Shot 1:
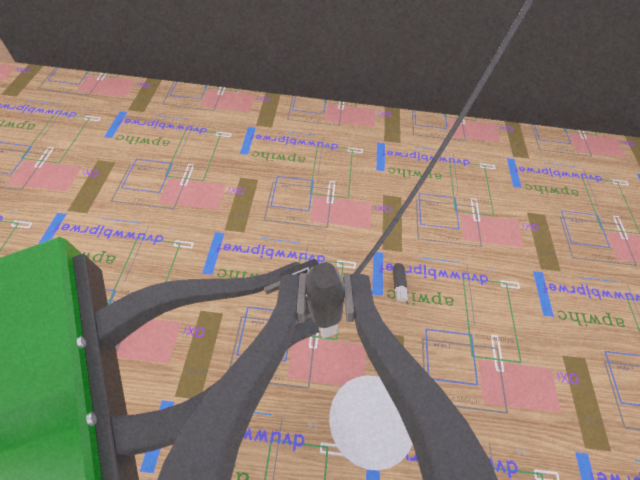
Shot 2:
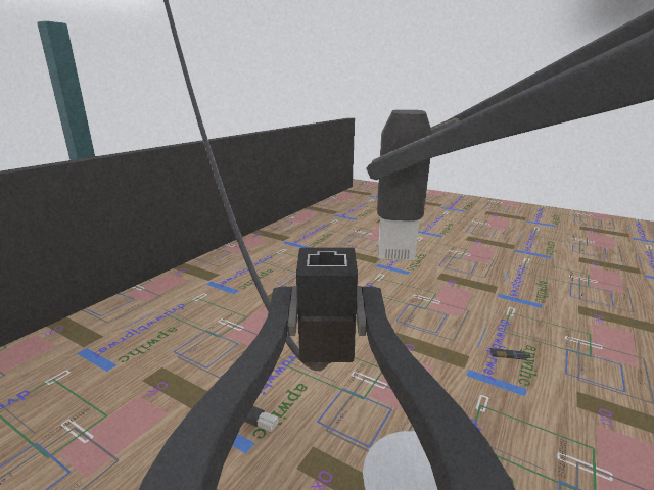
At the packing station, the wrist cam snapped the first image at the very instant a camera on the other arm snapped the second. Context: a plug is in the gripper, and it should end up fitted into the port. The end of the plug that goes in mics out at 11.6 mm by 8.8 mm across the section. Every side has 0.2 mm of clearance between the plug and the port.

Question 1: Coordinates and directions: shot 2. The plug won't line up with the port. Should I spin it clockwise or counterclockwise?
Spin it 5° counterclockwise.
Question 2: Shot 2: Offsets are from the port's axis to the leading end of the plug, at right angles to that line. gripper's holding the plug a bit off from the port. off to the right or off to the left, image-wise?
to the right
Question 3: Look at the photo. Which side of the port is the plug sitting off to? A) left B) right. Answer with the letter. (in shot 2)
B
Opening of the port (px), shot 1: (305,282)
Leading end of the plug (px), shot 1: (325,323)
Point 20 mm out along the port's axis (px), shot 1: (303,260)
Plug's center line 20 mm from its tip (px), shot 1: (325,305)
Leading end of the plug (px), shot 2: (395,255)
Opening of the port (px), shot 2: (327,260)
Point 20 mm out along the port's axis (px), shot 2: (327,204)
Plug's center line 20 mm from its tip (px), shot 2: (401,198)
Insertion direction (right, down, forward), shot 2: [0.00, 0.89, 0.46]
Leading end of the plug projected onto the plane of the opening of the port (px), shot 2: (395,261)
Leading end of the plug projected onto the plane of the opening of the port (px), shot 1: (325,325)
